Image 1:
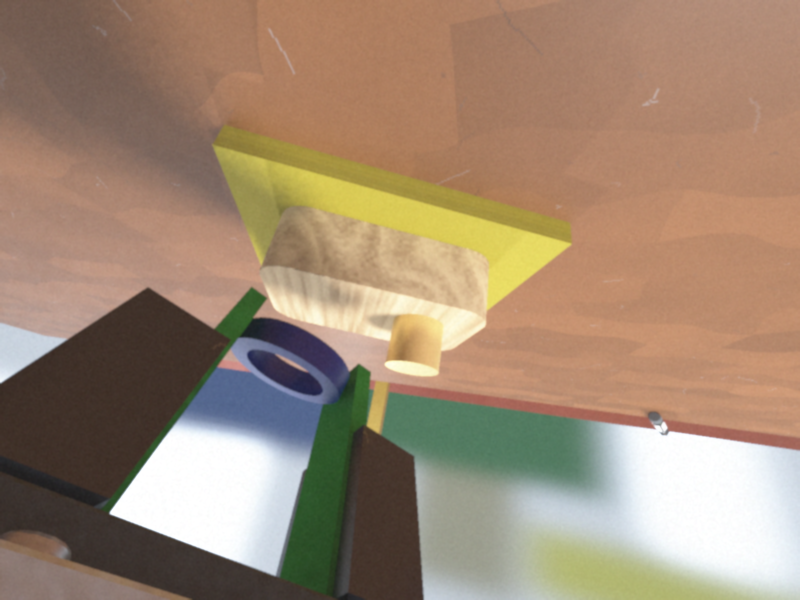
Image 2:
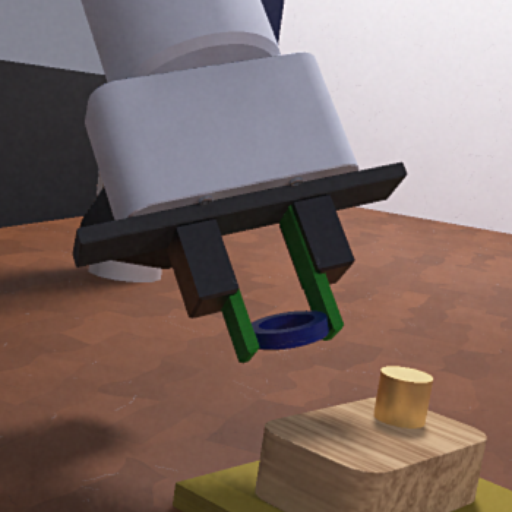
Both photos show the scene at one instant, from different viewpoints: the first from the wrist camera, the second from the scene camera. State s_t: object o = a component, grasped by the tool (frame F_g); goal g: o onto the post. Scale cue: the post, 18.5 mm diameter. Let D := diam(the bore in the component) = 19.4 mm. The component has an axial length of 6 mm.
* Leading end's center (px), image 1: [298, 353]
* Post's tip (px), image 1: [411, 368]
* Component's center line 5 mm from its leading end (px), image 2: [286, 324]
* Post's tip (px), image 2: [407, 374]
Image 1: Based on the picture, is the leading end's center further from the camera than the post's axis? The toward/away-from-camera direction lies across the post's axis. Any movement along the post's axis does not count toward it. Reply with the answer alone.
No
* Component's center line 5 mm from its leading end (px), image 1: [287, 370]
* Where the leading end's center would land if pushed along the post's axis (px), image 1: [308, 320]
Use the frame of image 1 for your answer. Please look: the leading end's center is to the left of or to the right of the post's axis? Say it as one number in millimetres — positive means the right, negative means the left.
-32.5
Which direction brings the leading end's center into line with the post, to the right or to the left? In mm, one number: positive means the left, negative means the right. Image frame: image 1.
-32.5
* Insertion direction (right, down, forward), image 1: [0.17, -0.89, 0.42]
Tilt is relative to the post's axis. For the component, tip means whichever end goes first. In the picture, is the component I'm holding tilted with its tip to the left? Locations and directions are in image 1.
No
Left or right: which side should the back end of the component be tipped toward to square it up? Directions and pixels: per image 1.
Right
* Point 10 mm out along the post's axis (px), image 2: [411, 347]
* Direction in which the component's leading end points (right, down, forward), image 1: [0.33, -0.72, 0.61]
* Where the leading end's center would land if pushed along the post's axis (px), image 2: [285, 362]
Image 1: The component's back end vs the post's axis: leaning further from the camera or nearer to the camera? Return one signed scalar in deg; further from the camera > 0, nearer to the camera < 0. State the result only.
-12.9
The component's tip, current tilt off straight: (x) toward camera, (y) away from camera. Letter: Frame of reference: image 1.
y
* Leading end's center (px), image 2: [289, 338]
